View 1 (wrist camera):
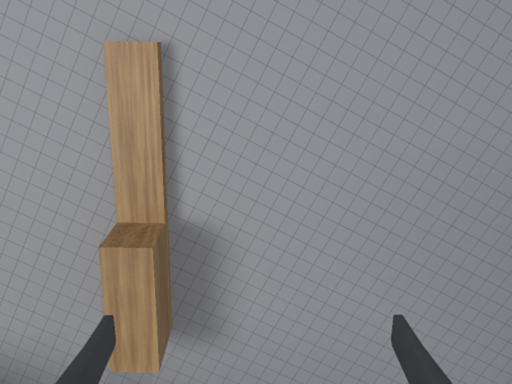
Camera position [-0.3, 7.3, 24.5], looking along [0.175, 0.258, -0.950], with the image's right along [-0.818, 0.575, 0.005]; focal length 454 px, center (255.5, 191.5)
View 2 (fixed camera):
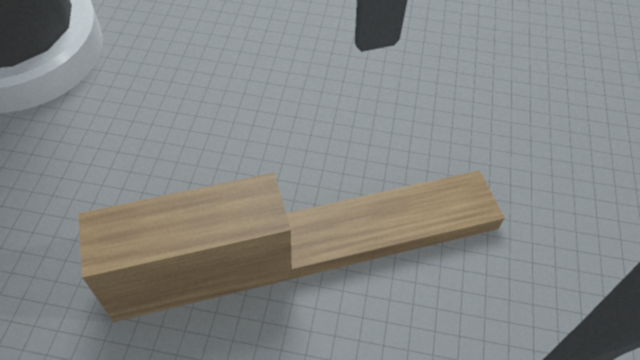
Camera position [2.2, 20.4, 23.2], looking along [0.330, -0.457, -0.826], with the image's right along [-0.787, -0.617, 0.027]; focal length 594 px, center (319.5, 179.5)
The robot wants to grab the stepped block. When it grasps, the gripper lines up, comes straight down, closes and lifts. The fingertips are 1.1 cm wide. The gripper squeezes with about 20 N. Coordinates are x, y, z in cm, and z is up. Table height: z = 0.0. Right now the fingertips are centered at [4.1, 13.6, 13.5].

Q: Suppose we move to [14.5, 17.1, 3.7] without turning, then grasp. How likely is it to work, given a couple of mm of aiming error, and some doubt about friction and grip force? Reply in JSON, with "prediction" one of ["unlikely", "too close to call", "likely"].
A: {"prediction": "likely"}

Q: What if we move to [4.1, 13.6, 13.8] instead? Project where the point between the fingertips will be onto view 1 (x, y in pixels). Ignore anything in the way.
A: [253, 334]

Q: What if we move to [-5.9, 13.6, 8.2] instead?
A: [484, 98]

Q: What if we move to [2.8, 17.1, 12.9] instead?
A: [353, 374]
